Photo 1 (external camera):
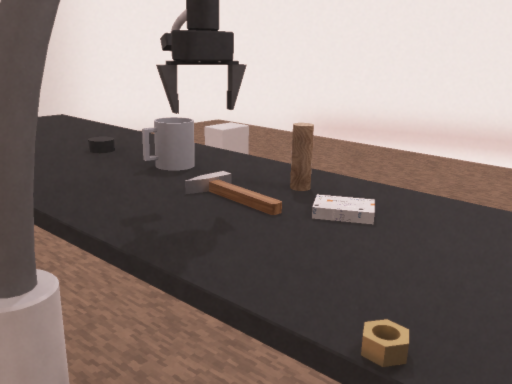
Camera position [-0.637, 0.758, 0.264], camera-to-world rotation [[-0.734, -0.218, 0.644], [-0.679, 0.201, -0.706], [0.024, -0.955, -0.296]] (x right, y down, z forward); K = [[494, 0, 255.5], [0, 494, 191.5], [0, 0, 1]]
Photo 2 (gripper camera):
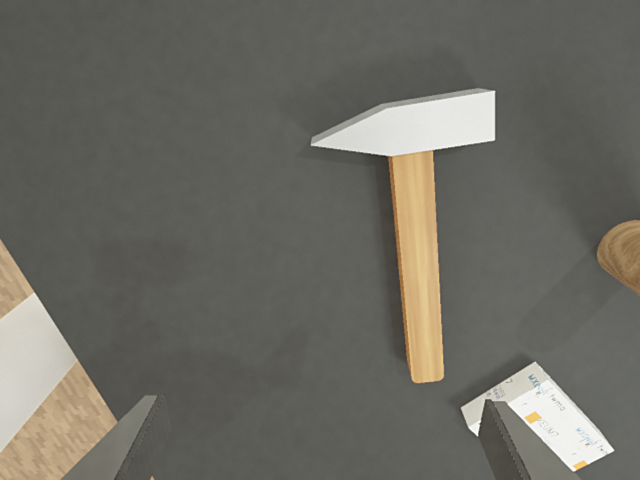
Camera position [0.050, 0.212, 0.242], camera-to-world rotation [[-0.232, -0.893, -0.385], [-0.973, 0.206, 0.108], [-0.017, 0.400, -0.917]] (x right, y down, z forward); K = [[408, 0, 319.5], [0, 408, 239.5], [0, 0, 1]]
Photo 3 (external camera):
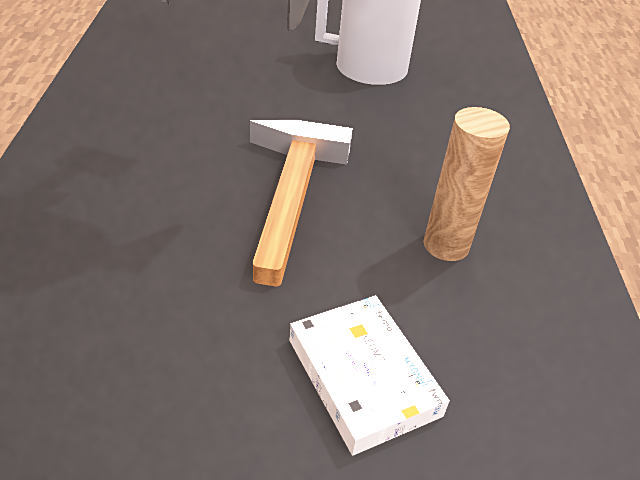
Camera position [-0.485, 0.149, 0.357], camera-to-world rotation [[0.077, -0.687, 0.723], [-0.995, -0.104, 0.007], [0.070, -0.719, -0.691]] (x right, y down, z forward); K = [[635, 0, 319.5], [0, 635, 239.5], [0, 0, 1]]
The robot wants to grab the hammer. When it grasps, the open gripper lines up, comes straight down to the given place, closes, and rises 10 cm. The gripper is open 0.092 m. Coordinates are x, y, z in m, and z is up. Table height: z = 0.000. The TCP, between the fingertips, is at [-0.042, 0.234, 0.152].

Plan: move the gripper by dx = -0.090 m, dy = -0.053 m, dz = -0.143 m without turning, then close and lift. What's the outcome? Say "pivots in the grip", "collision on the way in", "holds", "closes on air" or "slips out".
pivots in the grip

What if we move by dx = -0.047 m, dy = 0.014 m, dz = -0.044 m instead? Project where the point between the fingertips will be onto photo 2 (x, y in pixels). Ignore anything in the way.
[317, 418]

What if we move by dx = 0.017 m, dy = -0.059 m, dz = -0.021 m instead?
[497, 288]
